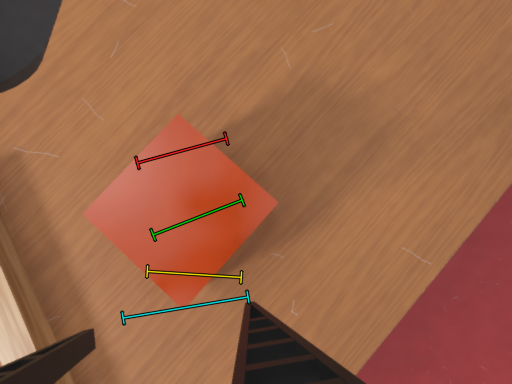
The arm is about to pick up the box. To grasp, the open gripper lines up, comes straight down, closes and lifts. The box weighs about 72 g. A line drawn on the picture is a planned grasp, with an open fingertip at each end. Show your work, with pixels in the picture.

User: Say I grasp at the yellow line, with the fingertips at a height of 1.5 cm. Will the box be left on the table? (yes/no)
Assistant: Open fingertips: (147, 271) and (241, 277)
Way in: clear.
The fingers overlap it by 4.2 cm from their tips.
They meet a corner or a slope.
That's too steep for friction to hold.
Answer: yes
